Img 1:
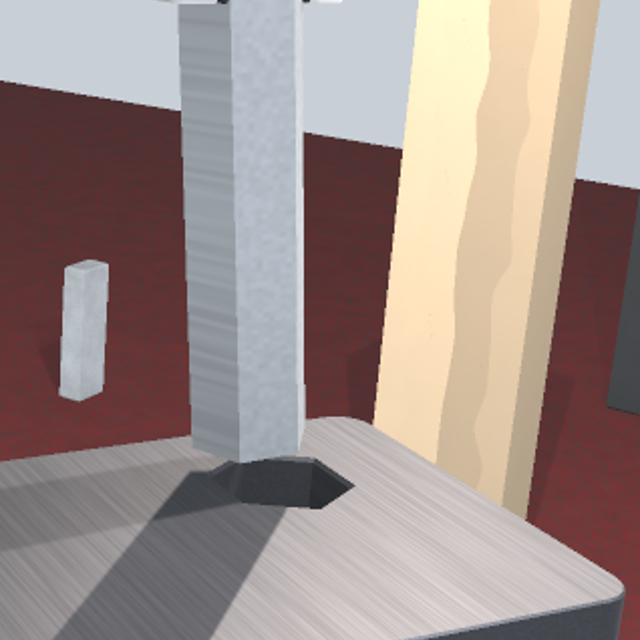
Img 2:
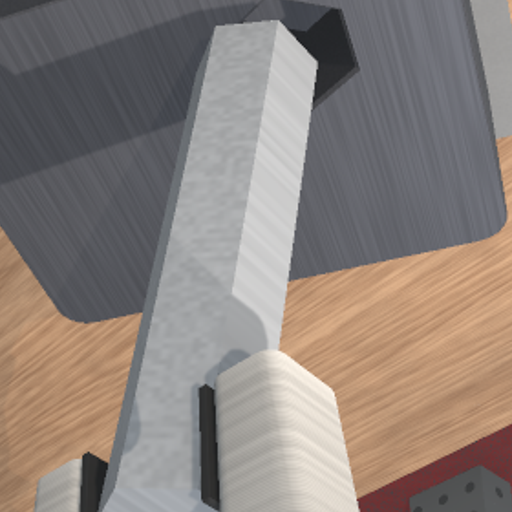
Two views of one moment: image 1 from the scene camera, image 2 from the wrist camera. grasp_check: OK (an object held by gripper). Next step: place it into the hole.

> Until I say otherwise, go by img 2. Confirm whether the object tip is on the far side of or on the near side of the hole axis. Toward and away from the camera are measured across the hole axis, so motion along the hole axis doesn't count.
Near side
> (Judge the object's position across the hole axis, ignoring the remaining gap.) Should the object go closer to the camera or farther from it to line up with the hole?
Farther
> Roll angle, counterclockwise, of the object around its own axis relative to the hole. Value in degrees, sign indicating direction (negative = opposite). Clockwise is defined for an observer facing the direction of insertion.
22
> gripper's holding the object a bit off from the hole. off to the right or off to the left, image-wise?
to the left
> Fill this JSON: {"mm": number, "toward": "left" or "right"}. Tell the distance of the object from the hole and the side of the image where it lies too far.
{"mm": 4.9, "toward": "left"}
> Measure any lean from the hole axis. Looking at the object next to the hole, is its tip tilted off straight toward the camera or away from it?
Its tip is tilted off toward the camera.
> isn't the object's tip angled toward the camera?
yes
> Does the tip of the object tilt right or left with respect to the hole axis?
Right
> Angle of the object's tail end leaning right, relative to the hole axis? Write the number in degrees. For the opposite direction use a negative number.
-6
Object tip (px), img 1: (248, 437)
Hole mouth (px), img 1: (280, 479)
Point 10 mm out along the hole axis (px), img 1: (285, 420)
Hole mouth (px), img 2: (287, 57)
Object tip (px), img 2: (256, 68)
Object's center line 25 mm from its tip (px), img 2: (234, 184)
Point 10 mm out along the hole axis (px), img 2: (287, 99)
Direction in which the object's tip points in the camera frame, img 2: [0.16, -0.82, 0.55]
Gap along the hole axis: 6.0 mm
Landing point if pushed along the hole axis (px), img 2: (256, 43)
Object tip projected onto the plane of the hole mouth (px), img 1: (245, 473)
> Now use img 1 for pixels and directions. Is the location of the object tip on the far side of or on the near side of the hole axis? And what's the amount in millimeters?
1.4 mm to the far side
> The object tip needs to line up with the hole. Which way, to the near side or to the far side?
Near side
